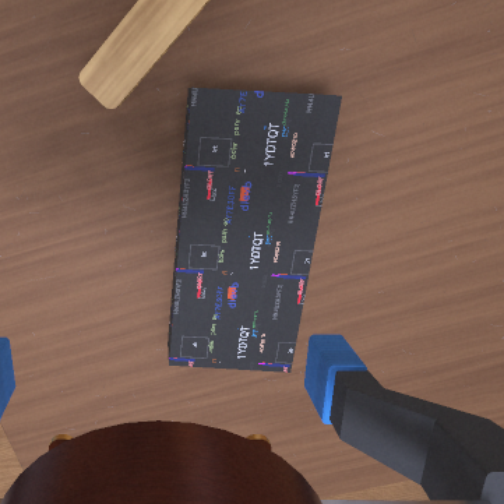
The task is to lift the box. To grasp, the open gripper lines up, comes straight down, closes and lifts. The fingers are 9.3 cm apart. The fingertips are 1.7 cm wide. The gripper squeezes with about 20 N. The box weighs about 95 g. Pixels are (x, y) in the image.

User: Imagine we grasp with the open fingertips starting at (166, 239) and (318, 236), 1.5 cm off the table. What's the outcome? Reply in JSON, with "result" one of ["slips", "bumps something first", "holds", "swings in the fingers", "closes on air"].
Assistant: {"result": "holds"}
